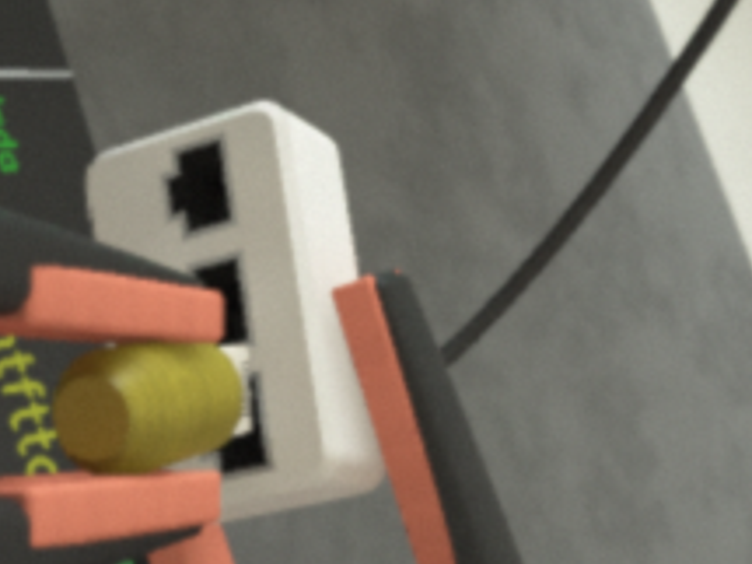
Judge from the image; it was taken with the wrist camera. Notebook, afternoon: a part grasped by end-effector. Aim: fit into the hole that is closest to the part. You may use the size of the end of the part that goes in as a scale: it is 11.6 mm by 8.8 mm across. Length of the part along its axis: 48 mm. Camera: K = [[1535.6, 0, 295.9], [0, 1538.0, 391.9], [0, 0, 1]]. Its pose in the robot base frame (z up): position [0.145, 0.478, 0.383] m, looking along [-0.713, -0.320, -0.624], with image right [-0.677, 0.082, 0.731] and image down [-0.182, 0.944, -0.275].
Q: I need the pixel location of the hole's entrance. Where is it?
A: (238,426)
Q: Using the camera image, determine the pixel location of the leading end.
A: (227,388)
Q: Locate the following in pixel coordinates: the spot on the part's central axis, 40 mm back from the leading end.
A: (118,412)
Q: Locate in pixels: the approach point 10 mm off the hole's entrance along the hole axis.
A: (204,420)
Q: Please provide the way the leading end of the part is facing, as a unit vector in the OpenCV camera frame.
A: [0.27, -0.07, 0.96]
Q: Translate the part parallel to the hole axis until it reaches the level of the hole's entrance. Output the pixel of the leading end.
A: (232,389)
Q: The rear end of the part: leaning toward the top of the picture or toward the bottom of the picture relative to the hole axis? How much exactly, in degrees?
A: Down, 8.3 degrees
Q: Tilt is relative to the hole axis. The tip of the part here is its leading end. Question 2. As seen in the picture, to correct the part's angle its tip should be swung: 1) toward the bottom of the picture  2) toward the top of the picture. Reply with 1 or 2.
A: 1
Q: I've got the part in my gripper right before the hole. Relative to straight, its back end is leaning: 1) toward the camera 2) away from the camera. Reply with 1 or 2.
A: 1
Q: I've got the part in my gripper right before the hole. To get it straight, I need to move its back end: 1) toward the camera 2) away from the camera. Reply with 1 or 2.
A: 2
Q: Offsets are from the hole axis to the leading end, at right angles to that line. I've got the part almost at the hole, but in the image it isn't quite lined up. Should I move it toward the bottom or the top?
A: bottom
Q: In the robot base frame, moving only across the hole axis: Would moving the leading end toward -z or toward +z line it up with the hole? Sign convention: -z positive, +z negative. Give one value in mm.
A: +0.1
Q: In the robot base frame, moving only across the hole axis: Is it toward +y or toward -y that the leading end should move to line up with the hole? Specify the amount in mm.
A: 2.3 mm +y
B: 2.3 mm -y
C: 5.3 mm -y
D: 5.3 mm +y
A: D
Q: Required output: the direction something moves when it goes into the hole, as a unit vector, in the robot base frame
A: [-0.95, -0.15, -0.28]
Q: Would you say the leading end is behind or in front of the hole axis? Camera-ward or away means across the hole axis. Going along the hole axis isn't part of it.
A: Behind
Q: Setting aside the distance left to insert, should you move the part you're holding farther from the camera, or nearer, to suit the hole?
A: Nearer
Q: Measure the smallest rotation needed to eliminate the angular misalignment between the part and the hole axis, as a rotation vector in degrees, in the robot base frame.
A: [2, 7, -12]
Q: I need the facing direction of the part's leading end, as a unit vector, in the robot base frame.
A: [-0.85, -0.35, -0.39]
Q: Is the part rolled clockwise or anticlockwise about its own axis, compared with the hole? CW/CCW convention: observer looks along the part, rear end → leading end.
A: Clockwise
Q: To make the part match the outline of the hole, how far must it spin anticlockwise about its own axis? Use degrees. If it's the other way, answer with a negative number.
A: +10.6
